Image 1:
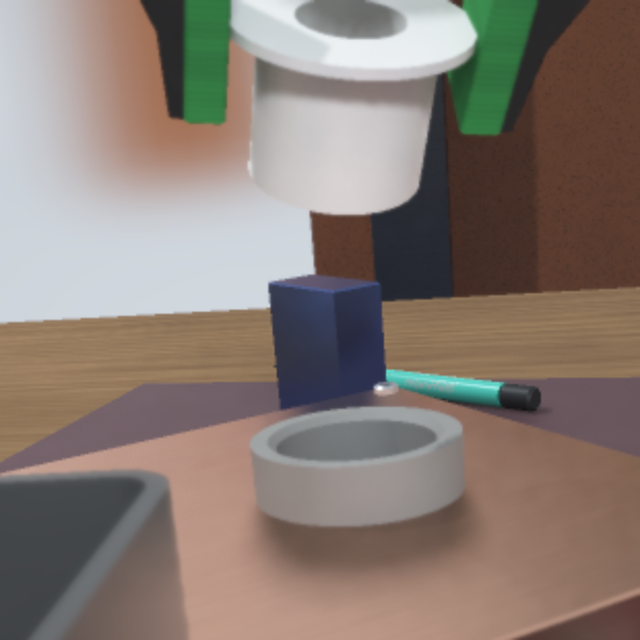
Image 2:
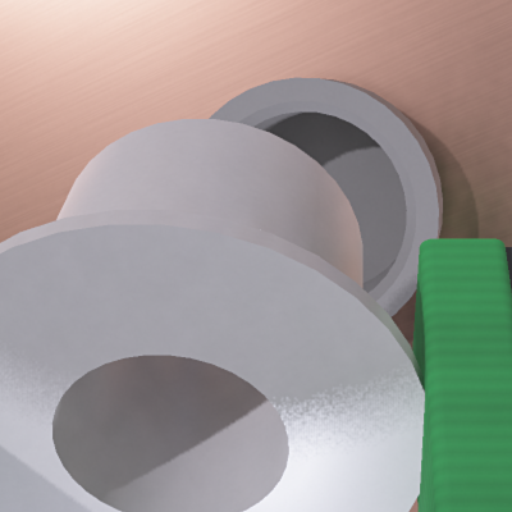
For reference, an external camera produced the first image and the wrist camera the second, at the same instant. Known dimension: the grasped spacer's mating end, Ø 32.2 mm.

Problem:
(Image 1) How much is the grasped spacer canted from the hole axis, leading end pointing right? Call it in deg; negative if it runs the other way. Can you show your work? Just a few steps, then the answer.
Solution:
Leading end at [334, 173]
20 mm back along its center line: [345, 67]
If it were straight, that would be at [325, 59]
The difference has a component of 19.3 px right
At about 5.59 px/mm, that's 19.3 / 5.59 = 3.5 mm
Its back end leans asin(3.5 / 20) = 10° that way, so its leading end points left
Final answer: -10

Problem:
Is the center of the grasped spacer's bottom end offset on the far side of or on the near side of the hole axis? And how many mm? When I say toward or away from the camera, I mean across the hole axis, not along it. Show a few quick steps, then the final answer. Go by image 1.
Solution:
Image 1: leading end at [334, 173], hole at [355, 434]
Image 2: leading end at [213, 255], hole at [304, 215]
Let g be the gap along the axis, d the offset away from image 1's camera, and s the offset to the right in image 1
s ≈ -0.3 mm
In image 1 it looks 49.4 mm out along the axis: 0.96 g + 0.27 d = 49.4
In image 2 it looks -1.6 mm across the axis (down is positive): -0.77 d + 0.64 s = -1.6
Solving: g = 50.9 mm, d = 1.8 mm
Final answer: 1.8 mm to the far side

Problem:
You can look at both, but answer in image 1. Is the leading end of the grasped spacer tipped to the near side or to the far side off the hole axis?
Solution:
far side
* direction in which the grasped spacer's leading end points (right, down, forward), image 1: [-0.06, 0.74, 0.67]
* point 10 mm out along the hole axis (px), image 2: [291, 223]
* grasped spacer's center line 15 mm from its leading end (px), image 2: [194, 343]
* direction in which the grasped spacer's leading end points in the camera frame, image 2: [0.00, -0.59, 0.80]
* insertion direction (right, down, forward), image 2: [0.13, -0.21, 0.97]
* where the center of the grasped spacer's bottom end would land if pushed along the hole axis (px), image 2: [303, 203]
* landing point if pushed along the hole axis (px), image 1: [353, 431]
